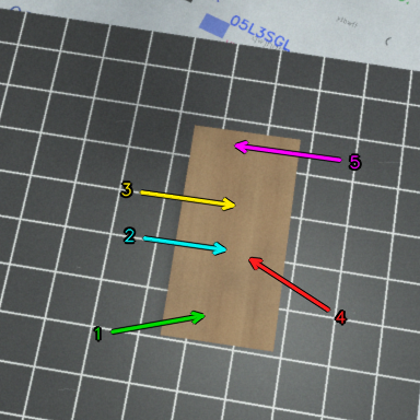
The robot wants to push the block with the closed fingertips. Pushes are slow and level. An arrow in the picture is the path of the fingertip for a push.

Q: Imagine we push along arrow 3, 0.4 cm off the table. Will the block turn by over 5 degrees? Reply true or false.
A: true
